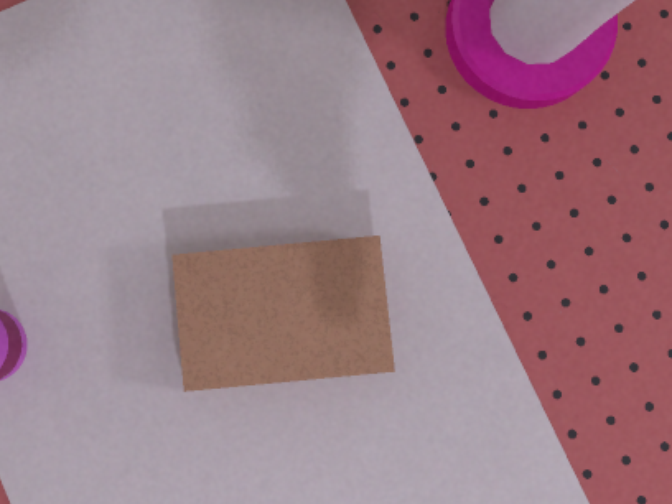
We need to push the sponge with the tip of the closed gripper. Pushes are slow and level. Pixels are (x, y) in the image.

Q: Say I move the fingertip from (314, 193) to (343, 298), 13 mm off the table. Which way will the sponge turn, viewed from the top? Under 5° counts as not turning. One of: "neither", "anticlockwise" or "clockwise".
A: clockwise
